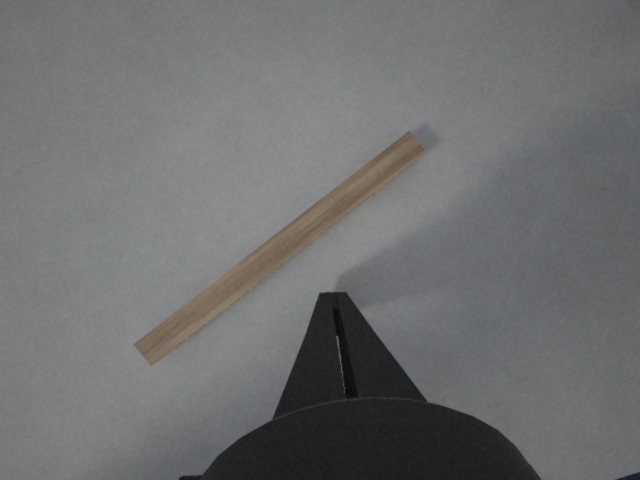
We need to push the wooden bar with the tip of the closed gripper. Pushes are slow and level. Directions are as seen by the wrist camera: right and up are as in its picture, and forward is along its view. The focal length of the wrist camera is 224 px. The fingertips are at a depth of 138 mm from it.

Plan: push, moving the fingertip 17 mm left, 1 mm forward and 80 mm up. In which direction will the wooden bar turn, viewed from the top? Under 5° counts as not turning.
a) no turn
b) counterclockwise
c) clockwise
b
